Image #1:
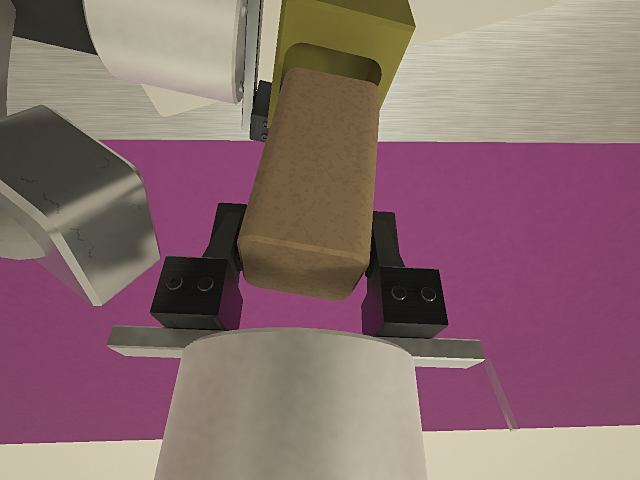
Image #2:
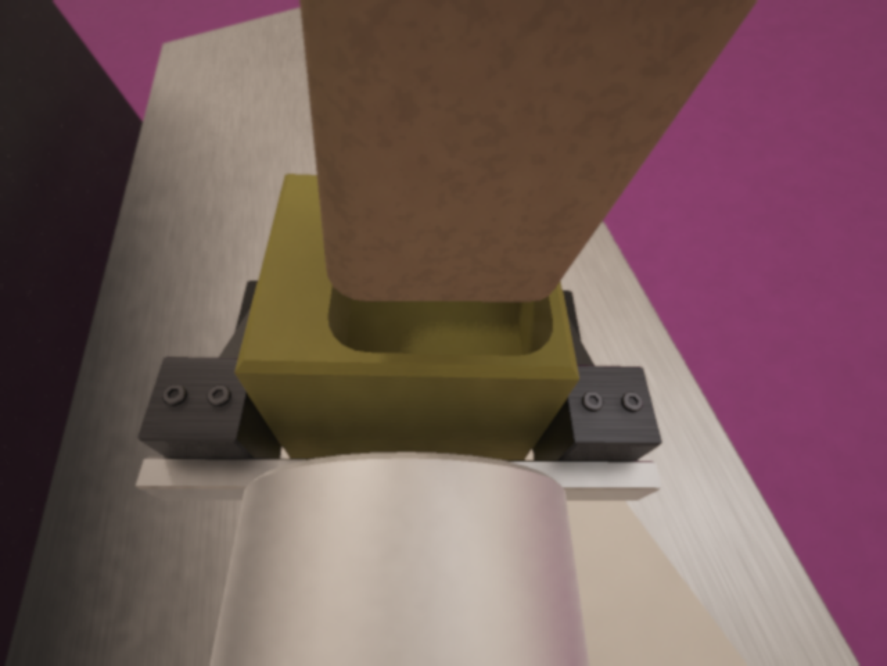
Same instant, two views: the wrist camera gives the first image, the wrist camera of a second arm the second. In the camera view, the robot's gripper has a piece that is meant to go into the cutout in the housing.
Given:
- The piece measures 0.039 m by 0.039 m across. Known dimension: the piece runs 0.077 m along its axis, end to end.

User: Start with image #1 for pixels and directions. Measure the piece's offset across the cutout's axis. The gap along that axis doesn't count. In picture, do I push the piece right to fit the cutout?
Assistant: No

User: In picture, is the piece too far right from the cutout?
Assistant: Yes

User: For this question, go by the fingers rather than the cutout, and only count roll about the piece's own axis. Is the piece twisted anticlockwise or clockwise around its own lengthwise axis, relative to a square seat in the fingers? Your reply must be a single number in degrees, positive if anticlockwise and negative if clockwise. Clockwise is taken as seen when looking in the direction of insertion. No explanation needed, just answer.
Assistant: -4

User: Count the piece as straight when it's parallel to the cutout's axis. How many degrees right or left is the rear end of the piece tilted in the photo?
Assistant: 7° left.

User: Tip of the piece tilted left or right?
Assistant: Right

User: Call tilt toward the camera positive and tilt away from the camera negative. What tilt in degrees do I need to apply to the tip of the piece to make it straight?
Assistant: -4°

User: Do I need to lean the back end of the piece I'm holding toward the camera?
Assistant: Yes.

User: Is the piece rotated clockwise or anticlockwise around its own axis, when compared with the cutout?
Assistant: Anticlockwise

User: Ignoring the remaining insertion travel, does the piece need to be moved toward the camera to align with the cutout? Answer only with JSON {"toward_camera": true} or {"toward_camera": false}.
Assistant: {"toward_camera": false}
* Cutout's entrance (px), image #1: [326, 96]
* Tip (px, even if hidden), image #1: [327, 113]
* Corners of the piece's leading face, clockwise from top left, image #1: [288, 66], [380, 84], [359, 150], [284, 136]
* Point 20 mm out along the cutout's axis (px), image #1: [326, 124]
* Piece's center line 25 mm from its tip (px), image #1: [320, 156]
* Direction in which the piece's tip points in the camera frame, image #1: [0.13, -0.86, 0.49]
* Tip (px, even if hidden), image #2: [438, 210]
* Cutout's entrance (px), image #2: [441, 263]
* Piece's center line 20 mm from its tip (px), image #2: [460, 116]
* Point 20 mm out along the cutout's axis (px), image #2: [449, 185]
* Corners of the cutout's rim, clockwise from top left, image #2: [346, 188], [532, 196], [559, 356], [322, 351]
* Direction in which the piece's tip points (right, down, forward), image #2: [-0.16, 0.45, 0.88]
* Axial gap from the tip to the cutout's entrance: 0.0138 m
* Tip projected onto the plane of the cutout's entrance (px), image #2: [434, 261]
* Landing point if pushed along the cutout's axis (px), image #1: [327, 94]
